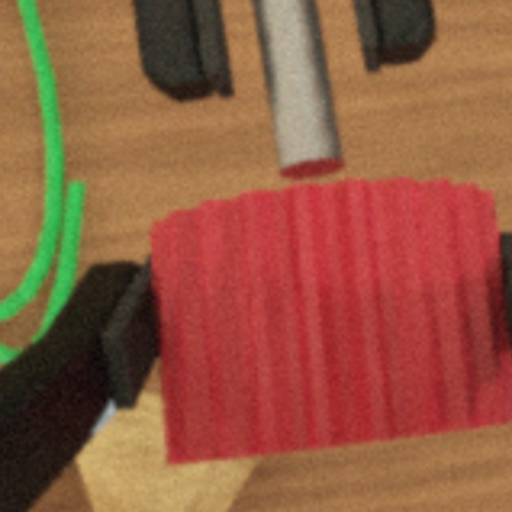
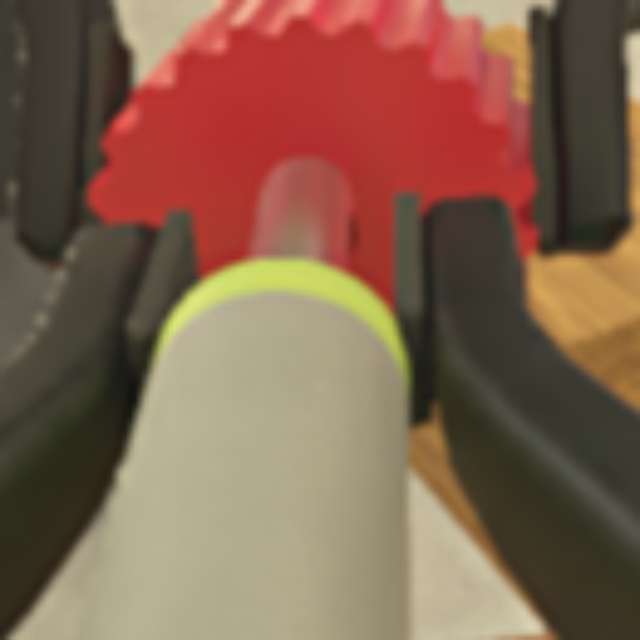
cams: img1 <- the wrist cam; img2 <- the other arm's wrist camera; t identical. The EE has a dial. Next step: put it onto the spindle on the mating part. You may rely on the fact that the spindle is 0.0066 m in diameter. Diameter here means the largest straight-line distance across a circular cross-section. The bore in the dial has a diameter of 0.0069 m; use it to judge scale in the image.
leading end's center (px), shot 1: [325, 217]
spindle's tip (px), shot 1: [312, 169]
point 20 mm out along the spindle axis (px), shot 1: [345, 370]
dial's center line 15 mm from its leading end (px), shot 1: [340, 365]
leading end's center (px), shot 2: [311, 234]
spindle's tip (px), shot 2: [306, 198]
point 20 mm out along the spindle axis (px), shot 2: [318, 113]
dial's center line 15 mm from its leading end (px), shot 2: [333, 176]
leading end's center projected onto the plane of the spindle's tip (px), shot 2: [309, 254]
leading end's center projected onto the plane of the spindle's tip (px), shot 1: [319, 180]
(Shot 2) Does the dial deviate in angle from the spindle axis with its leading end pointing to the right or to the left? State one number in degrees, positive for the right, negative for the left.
-5
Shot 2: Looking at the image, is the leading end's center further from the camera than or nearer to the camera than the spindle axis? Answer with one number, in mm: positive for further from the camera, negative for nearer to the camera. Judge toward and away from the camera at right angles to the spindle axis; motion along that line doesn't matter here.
4.4
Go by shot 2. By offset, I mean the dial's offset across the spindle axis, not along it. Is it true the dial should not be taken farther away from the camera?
Yes
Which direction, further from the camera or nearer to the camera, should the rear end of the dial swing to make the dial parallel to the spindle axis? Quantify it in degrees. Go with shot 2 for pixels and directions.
nearer, 3 degrees
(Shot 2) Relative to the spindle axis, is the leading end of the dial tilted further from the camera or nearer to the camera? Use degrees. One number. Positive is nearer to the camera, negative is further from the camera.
3
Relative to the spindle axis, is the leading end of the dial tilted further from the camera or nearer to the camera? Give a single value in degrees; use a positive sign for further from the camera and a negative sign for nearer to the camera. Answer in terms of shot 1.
-4
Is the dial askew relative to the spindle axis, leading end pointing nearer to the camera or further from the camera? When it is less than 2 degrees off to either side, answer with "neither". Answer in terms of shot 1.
nearer
